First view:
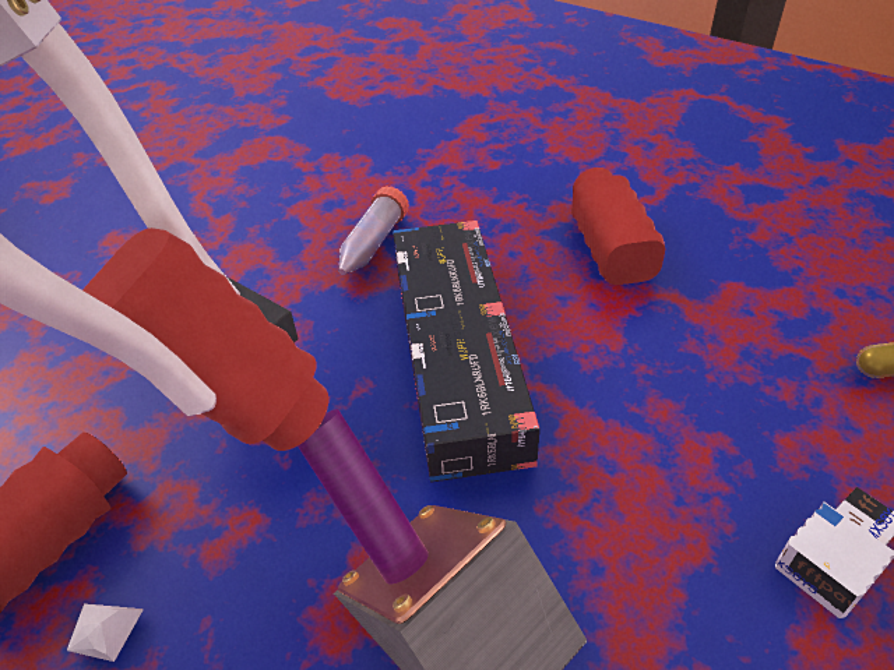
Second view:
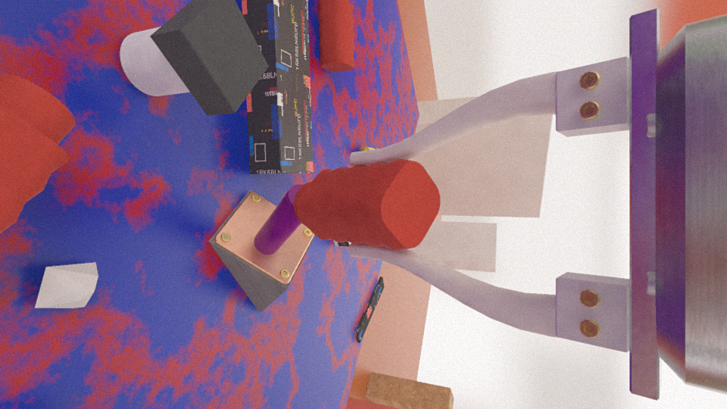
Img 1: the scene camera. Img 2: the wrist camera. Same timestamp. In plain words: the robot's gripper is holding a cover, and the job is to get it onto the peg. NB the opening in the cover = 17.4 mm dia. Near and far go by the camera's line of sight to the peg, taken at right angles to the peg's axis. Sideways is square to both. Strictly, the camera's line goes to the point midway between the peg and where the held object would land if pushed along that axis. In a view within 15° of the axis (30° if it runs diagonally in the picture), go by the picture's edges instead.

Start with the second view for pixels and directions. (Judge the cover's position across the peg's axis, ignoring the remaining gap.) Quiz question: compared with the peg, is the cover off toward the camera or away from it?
Toward it
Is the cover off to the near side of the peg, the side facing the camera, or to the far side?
near
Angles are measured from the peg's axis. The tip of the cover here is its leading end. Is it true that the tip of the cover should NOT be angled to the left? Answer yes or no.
yes
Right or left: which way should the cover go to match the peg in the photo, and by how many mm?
Left, 7 mm
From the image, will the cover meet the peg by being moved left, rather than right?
Yes
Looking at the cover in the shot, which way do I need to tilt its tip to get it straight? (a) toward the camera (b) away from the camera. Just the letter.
a
